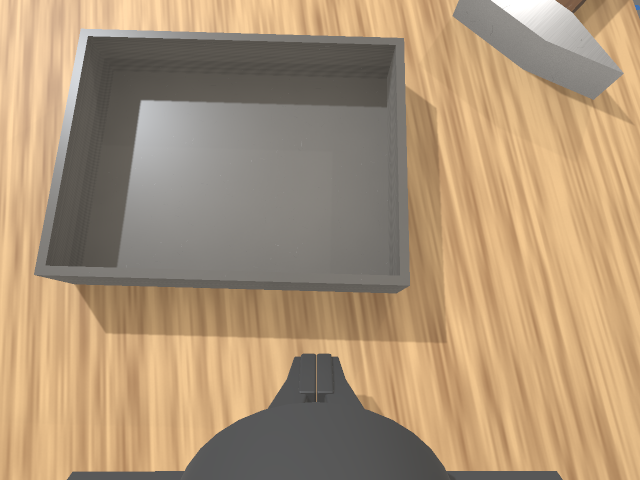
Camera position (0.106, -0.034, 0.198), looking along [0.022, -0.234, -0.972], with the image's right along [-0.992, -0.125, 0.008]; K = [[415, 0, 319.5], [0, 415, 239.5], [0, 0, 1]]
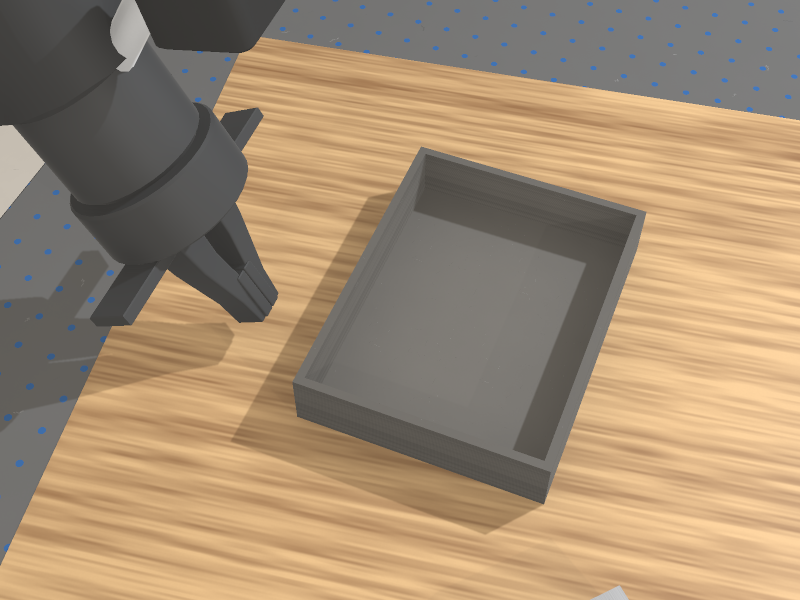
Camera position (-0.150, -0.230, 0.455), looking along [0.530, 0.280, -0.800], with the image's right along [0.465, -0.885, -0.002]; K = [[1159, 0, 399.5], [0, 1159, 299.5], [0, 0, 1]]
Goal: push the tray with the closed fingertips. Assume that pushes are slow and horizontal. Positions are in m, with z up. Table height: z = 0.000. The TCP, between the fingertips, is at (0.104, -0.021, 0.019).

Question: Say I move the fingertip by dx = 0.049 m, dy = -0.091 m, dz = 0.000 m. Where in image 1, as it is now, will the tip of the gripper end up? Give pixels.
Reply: (237, 156)

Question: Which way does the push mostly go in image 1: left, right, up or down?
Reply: up

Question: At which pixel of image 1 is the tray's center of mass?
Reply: (241, 166)

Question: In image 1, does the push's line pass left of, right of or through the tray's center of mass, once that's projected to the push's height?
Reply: Through it

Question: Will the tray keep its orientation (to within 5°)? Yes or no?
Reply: Yes
